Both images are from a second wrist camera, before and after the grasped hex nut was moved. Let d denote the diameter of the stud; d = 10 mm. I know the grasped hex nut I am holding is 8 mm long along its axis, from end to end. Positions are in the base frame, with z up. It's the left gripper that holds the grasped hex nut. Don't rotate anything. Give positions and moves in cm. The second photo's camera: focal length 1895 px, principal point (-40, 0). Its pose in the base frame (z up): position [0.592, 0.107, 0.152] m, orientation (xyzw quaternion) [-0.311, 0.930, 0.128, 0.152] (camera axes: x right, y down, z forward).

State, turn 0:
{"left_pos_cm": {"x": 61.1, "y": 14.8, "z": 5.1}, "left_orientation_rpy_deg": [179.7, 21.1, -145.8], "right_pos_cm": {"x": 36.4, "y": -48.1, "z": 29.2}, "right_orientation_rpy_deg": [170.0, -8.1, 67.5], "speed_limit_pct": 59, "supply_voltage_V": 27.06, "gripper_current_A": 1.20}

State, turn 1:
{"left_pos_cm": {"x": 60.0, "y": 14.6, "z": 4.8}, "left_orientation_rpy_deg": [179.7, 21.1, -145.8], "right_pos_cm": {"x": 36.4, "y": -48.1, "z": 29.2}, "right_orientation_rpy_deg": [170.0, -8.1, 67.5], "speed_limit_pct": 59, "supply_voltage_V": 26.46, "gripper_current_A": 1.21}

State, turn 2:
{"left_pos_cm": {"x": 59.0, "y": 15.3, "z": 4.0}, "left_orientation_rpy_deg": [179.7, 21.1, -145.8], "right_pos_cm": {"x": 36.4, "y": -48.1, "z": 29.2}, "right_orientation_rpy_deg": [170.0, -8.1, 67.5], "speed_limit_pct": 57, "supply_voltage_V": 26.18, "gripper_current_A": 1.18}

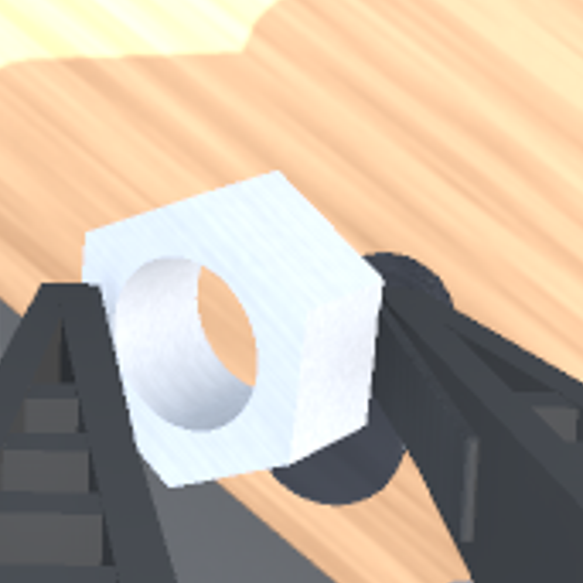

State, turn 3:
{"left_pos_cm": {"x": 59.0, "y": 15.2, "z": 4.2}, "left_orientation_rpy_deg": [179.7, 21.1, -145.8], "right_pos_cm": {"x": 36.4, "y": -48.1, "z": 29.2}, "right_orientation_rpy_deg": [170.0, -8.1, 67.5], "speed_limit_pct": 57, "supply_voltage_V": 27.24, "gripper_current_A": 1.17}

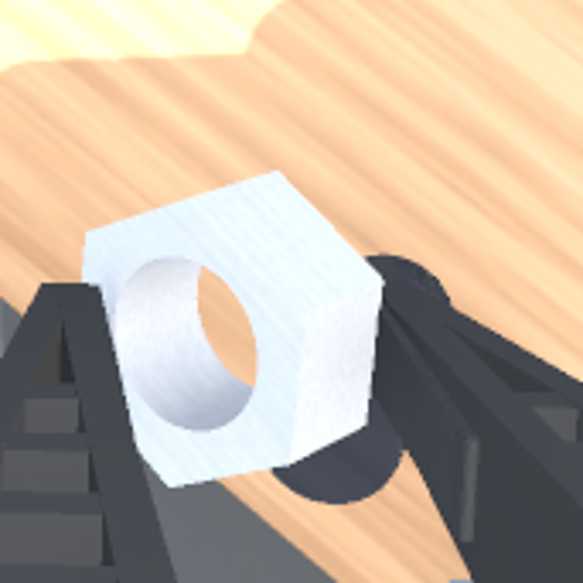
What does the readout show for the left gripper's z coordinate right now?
4.2 cm
